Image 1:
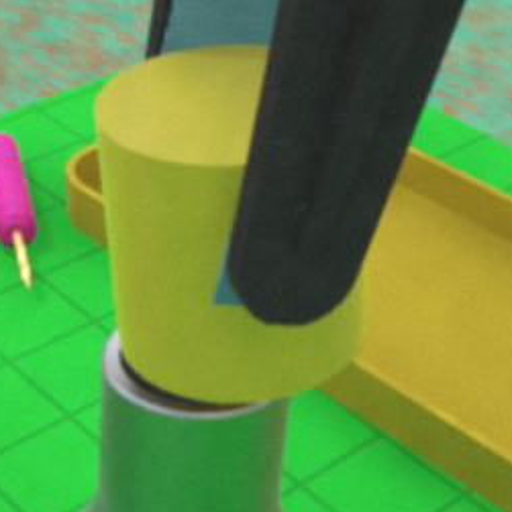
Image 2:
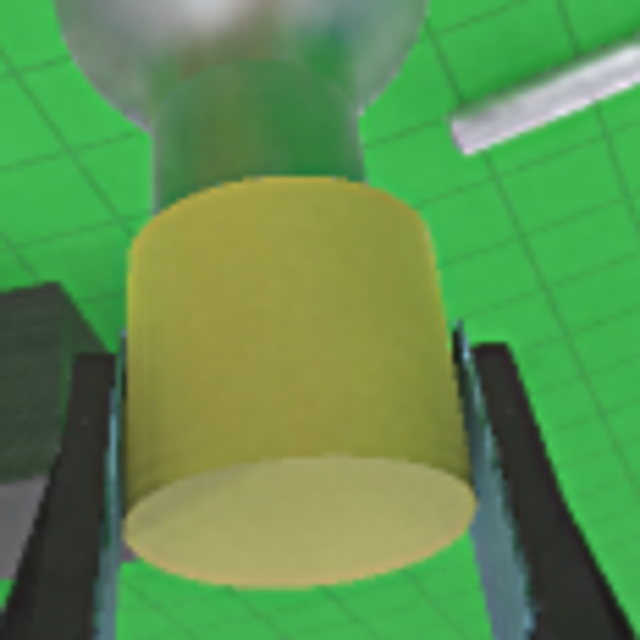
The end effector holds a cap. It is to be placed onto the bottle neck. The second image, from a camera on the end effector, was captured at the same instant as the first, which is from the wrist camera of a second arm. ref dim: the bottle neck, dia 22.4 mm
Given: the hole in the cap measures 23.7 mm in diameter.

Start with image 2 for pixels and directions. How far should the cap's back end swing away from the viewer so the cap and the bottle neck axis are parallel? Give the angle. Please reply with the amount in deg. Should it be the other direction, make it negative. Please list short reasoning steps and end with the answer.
Leading end at x=280, y=261
20 mm back along its center line: x=294, y=438
If it were straight, that would be at x=297, y=425
The difference has a component of 14.1 px away from the viewer
At about 6.15 px/mm, that's 14.1 / 6.15 = 2.3 mm
Its back end leans asin(2.3 / 20) = 7° that way, so its leading end points toward the viewer
Answer: -7
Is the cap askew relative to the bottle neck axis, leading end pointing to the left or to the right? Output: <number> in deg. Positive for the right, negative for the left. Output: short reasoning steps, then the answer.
Leading end at x=280, y=261
20 mm back along its center line: x=294, y=438
If it were straight, that would be at x=297, y=425
The difference has a component of 4.3 px to the left
At about 12.03 px/mm, that's 4.3 / 12.03 = 0.4 mm
Its back end leans asin(0.4 / 20) = 1° that way, so its leading end points to the right
Answer: 1
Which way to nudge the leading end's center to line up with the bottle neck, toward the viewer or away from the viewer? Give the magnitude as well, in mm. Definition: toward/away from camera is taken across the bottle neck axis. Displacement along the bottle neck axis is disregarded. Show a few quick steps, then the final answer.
Image 2: leading end at x=280, y=261, bottle neck at x=266, y=264
Image 1: leading end at x=242, y=328, bottle neck at x=198, y=356
Let g be the gap along the axis, d the offset away from image 2's camera, and s the offset to the right in image 2
s ≈ 1.4 mm
In image 2 it looks -0.1 mm out along the axis: 0.75 g + 0.66 d = -0.1
In image 1 it looks 3.6 mm out along the axis: 0.82 g - 0.24 d - 0.52 s = 3.6
Solving: g = 3.9 mm, d = -4.6 mm
Answer: 4.6 mm away
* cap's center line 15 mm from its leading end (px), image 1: x=236, y=216
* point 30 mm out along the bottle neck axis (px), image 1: x=214, y=122
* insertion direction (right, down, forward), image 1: [-0.09, 0.86, 0.51]
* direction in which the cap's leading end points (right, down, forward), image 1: [0.02, 0.84, 0.54]
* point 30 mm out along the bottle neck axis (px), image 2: x=287, y=510
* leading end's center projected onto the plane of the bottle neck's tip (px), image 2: x=277, y=233
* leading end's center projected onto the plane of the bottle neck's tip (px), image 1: x=239, y=355
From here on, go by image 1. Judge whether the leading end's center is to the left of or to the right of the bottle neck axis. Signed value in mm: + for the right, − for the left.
4.8
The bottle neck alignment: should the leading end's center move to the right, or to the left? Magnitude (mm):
4.8 mm left
